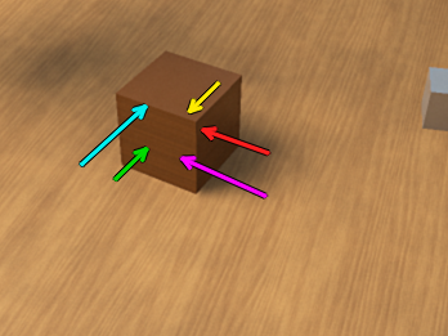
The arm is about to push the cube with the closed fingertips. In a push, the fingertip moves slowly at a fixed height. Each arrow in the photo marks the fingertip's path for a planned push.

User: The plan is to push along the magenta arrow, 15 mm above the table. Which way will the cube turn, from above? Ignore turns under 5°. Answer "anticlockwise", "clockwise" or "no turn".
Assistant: clockwise
